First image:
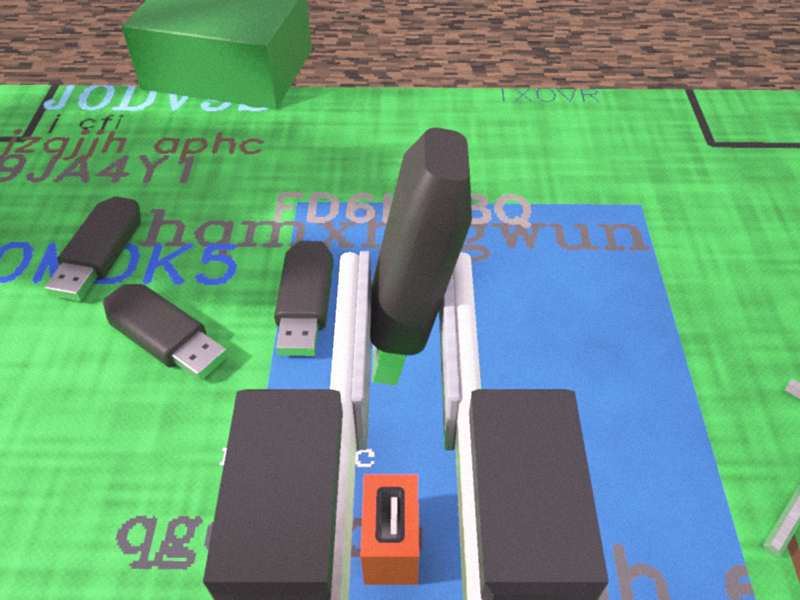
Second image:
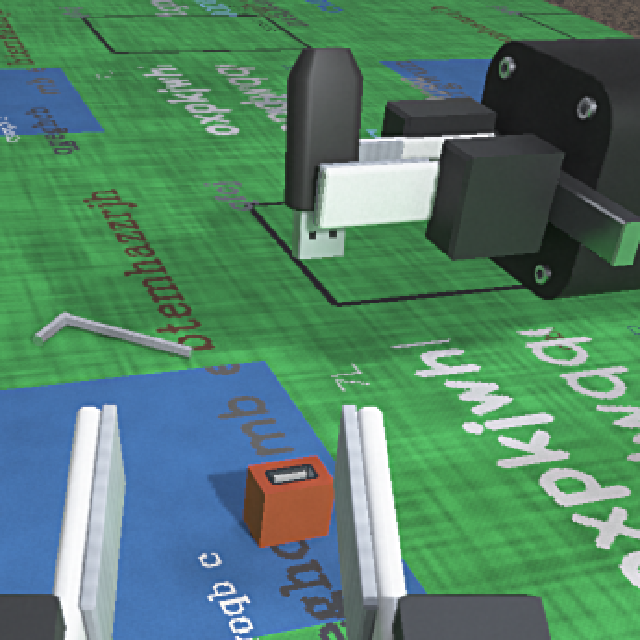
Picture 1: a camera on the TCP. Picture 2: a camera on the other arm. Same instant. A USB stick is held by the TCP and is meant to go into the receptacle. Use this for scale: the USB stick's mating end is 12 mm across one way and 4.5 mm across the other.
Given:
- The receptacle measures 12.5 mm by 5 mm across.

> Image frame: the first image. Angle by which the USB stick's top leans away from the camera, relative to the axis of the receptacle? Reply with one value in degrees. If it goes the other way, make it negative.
-1
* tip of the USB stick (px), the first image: (385, 356)
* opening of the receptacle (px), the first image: (390, 514)
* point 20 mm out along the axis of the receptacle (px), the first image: (388, 476)
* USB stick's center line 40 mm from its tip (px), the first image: (435, 190)
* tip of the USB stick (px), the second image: (317, 256)
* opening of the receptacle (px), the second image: (291, 474)
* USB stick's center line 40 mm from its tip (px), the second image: (325, 80)
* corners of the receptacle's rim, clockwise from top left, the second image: (267, 472), (308, 466), (315, 476), (274, 482)
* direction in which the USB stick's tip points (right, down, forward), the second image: [0.00, 0.90, 0.43]
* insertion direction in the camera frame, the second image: [-0.06, 0.81, 0.59]
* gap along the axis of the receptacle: 65.6 mm
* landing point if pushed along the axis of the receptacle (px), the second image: (291, 474)
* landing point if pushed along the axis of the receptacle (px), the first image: (390, 513)
